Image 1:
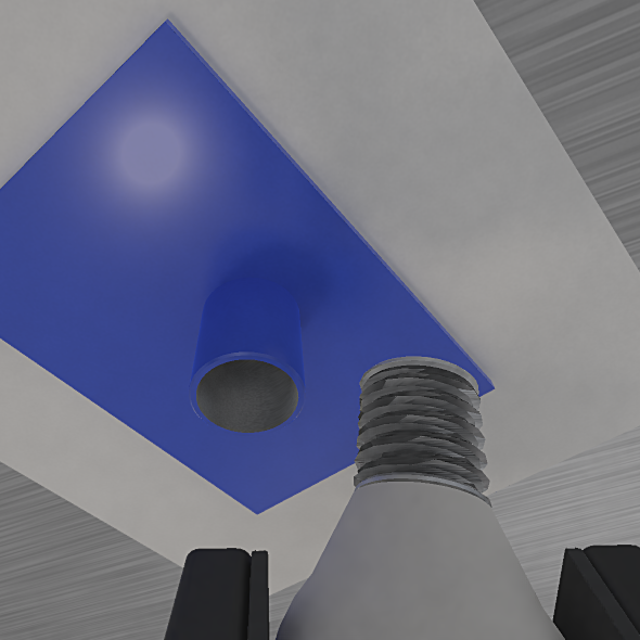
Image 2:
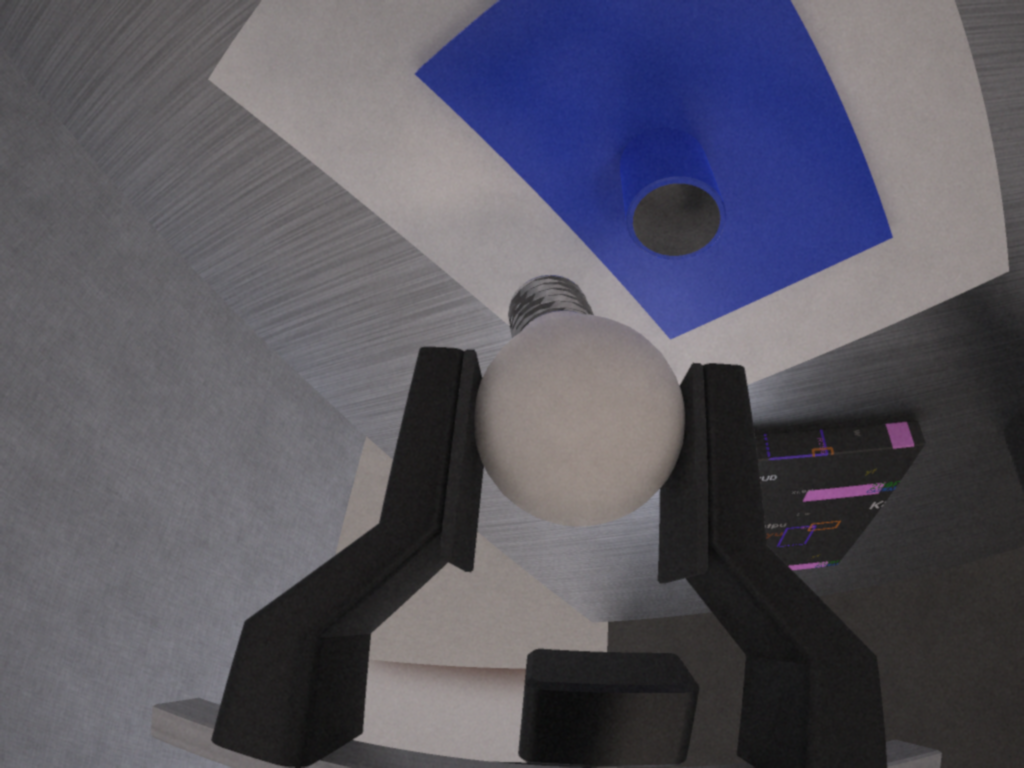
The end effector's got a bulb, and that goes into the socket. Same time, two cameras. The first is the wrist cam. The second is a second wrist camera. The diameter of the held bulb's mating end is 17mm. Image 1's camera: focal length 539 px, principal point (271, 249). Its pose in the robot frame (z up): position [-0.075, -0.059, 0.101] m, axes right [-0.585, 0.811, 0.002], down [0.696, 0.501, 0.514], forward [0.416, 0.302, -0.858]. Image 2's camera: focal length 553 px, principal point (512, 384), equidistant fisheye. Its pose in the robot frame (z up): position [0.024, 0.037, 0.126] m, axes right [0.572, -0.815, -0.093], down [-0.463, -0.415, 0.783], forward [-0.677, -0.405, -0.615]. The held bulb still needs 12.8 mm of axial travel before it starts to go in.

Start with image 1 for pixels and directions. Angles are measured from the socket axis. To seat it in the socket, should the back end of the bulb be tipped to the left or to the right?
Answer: right

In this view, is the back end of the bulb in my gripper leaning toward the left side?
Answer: Yes

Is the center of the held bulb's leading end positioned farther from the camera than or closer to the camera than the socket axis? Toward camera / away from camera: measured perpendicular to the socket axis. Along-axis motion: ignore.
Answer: closer

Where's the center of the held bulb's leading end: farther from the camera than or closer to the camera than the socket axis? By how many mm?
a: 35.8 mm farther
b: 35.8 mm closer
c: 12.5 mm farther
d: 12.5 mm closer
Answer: d

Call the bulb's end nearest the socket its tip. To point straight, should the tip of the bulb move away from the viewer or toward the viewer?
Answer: away

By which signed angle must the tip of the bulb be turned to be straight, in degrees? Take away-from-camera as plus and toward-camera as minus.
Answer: +16°
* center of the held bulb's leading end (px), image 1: (418, 384)
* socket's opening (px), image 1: (247, 397)
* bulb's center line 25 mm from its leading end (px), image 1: (420, 580)
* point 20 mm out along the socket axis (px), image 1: (242, 498)
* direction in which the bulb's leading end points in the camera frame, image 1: [0.17, -0.73, 0.66]
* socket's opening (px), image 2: (676, 221)
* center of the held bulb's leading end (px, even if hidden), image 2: (547, 310)
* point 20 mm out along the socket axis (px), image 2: (690, 284)
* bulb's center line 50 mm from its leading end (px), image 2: (596, 482)
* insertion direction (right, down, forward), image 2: [0.09, -0.78, 0.61]
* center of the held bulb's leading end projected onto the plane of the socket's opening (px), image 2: (550, 270)
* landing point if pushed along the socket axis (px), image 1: (400, 328)

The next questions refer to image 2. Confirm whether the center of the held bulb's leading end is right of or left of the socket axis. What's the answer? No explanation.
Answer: left

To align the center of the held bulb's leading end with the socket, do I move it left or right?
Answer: right

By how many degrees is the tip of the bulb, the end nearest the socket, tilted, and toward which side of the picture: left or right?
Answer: 12° to the left
